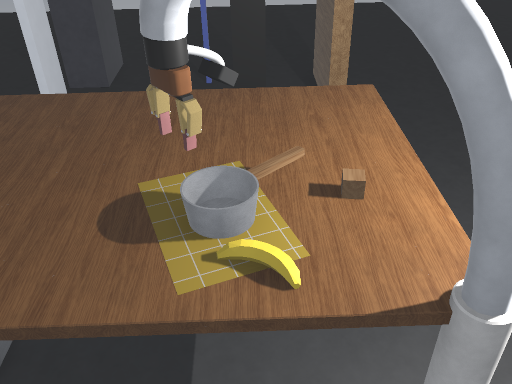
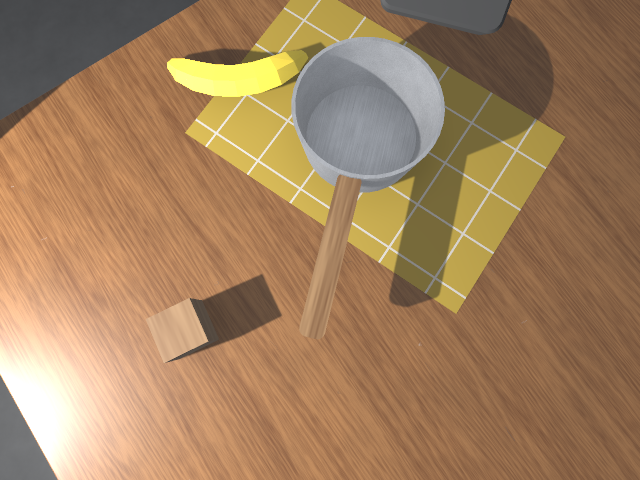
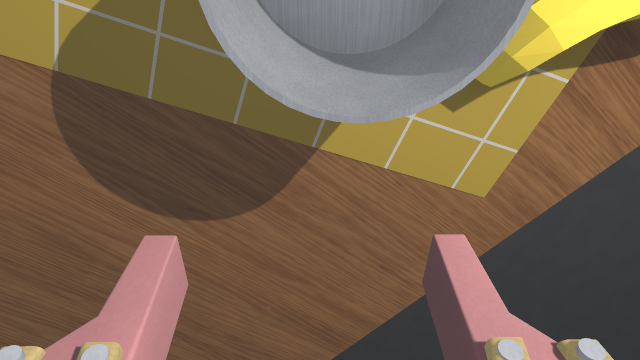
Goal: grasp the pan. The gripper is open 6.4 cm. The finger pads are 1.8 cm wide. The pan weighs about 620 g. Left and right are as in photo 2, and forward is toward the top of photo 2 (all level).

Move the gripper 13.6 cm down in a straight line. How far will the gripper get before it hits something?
About 10.3 cm
